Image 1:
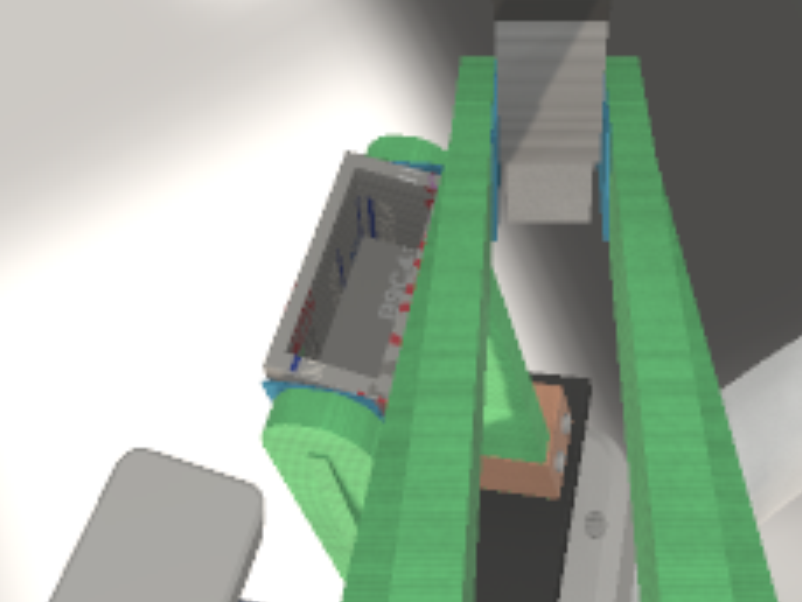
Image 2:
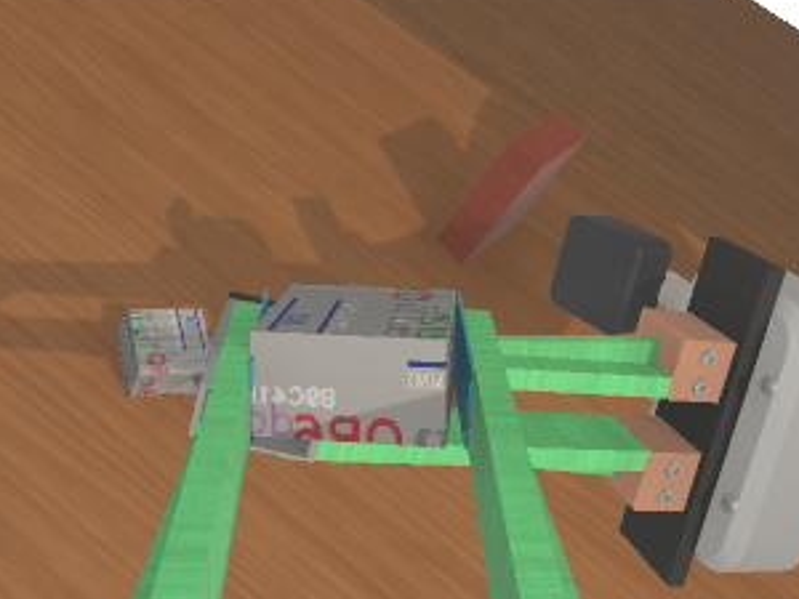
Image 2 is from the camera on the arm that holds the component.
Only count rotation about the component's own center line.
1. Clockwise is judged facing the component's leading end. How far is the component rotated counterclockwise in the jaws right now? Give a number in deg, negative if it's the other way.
-2
